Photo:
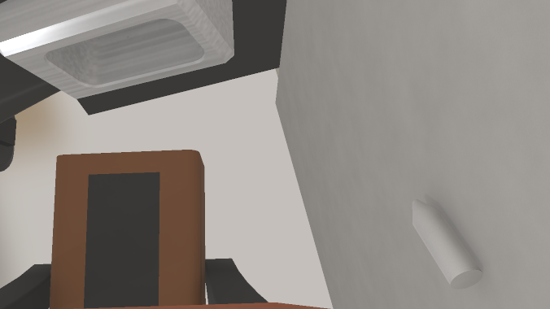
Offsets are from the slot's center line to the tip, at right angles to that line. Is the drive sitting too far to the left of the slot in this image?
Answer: No
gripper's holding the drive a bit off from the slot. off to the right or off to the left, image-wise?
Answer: to the right
